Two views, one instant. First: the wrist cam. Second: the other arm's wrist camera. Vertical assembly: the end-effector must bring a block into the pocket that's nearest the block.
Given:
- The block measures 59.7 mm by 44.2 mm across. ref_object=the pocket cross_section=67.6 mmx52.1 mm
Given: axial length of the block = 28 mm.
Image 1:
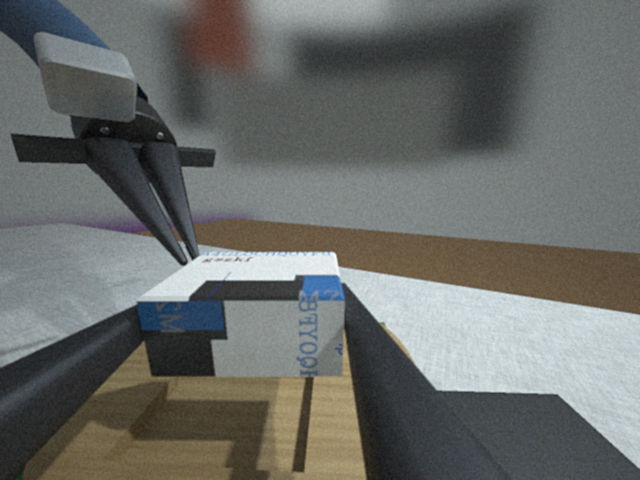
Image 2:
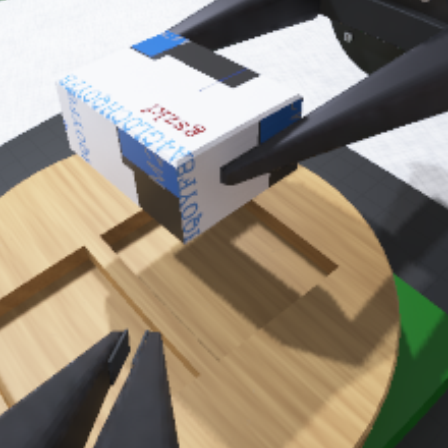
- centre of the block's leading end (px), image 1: (262, 336)
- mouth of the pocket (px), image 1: (232, 400)
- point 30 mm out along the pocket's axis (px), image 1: (227, 337)
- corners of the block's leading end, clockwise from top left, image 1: (211, 309), (332, 309), (339, 376), (156, 376)
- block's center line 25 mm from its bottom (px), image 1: (258, 277)
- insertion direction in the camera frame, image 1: [-0.01, 0.98, 0.21]
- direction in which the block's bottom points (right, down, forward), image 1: [0.00, 0.97, 0.25]
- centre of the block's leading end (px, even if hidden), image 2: (178, 159)
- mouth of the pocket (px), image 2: (213, 250)
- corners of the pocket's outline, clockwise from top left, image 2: (99, 235), (211, 168), (339, 266), (218, 361)
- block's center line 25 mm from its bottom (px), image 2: (171, 91)
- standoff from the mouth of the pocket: 31.4 mm
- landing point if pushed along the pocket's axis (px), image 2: (189, 227)
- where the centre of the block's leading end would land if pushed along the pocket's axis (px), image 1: (265, 403)

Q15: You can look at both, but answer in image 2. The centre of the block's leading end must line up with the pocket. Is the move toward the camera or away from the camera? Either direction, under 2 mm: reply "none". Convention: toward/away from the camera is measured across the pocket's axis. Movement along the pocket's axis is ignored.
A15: toward

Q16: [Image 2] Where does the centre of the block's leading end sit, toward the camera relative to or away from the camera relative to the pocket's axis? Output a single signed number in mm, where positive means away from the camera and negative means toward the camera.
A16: 12.3

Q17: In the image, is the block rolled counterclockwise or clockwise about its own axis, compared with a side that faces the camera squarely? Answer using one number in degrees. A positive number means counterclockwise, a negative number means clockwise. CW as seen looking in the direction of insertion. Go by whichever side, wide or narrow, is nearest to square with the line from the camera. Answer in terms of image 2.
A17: 35

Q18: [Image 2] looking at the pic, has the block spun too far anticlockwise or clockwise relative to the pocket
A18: anticlockwise

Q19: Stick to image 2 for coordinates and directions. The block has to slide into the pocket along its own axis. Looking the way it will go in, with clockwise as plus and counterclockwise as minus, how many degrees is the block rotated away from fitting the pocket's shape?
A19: -3°

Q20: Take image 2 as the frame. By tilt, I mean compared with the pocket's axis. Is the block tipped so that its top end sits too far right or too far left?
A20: right

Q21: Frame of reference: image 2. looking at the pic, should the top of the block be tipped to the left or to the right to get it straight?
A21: left

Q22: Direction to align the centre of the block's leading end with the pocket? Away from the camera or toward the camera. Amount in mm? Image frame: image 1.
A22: away, 5.3 mm
